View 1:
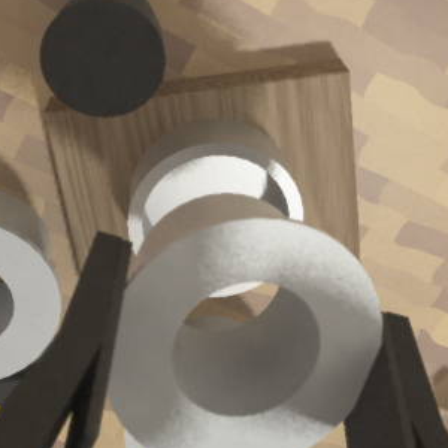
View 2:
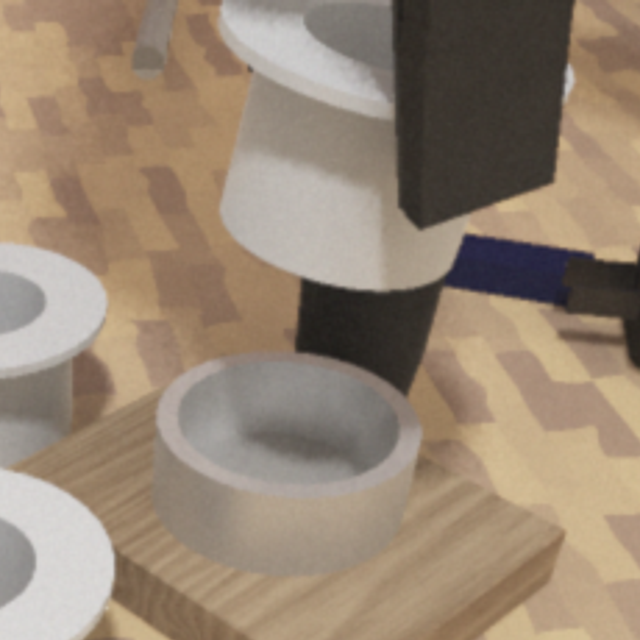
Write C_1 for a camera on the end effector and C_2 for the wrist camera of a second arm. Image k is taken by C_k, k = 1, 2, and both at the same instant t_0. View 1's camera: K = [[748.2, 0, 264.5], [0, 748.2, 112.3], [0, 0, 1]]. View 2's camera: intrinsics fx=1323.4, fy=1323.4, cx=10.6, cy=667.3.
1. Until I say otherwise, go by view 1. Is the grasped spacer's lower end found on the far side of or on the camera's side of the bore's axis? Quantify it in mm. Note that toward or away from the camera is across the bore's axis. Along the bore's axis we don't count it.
Camera's side, 5.9 mm
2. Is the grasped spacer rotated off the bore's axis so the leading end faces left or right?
Left
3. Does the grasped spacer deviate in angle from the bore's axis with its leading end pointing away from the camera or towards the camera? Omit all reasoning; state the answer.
Away
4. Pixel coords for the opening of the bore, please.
[216, 223]
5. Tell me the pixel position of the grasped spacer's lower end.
[220, 274]
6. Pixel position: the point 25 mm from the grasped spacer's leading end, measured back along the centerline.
[243, 339]
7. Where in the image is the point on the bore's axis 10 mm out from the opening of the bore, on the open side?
[219, 243]
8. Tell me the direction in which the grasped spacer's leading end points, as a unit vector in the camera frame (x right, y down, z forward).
[-0.22, -0.26, 0.94]
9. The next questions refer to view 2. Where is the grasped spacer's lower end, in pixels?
[336, 228]
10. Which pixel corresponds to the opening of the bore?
[287, 419]
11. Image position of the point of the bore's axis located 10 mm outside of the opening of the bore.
[295, 368]
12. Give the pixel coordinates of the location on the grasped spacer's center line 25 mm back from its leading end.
[387, 64]
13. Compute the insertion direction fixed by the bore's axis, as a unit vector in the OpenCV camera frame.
[0.02, 0.72, 0.69]
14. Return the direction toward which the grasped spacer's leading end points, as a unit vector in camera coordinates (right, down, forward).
[-0.12, 0.70, 0.71]
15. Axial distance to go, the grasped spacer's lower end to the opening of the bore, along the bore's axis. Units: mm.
32.1 mm
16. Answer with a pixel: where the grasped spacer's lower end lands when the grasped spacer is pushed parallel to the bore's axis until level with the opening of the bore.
[308, 405]
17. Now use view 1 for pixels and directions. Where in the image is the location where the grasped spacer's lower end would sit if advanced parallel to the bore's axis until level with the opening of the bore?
[212, 202]
